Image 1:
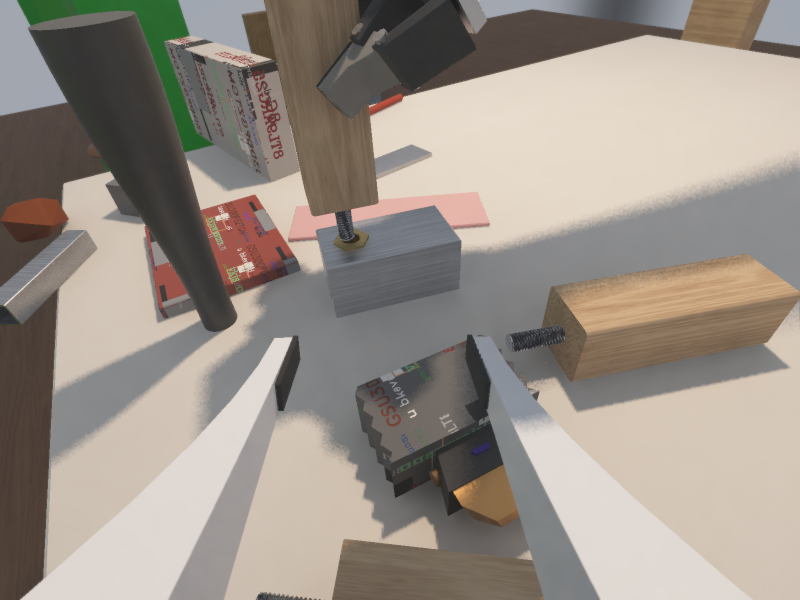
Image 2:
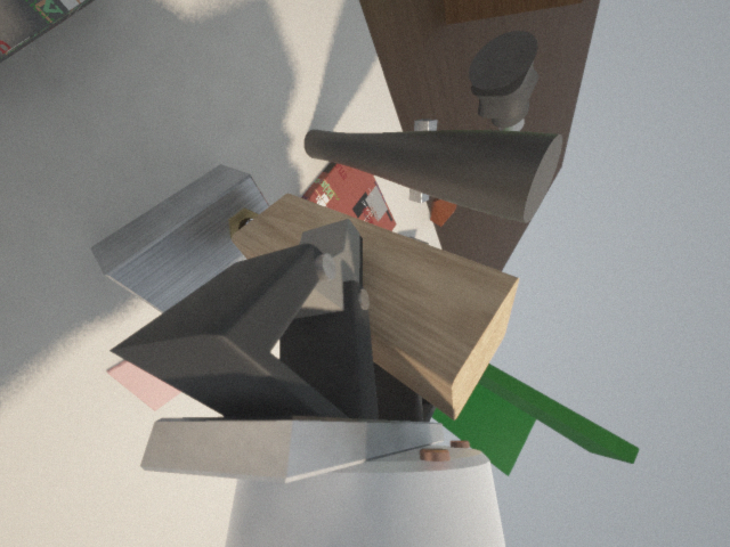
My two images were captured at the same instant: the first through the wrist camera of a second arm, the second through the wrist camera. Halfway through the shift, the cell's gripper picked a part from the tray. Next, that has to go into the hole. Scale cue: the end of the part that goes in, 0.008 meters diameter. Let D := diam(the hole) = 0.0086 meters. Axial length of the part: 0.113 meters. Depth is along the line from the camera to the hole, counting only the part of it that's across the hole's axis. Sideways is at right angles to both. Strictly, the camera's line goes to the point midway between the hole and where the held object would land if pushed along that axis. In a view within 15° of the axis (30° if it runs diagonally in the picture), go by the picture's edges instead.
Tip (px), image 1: [346, 236]
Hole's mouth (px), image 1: [351, 238]
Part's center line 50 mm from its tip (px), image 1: [330, 136]
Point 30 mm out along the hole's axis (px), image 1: [342, 182]
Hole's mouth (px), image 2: [248, 227]
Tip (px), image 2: [252, 226]
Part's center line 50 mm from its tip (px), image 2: [319, 263]
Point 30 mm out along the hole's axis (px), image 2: [283, 247]
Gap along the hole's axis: 1.0 mm
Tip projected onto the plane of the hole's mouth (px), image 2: [251, 225]
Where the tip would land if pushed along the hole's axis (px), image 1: [347, 238]
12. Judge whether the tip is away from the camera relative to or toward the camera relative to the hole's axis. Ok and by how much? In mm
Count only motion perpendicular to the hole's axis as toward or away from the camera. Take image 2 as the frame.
Away, 1.2 mm
